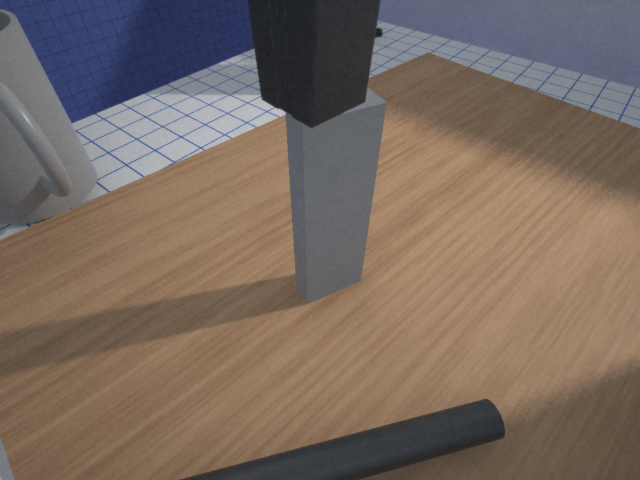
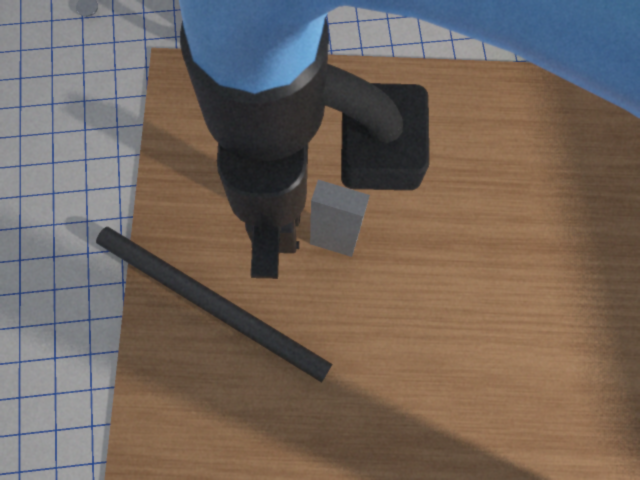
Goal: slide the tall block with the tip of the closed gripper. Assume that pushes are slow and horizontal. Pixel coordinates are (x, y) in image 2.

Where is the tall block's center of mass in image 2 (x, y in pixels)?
[336, 222]

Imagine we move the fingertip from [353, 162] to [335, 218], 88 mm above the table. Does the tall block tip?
Yes
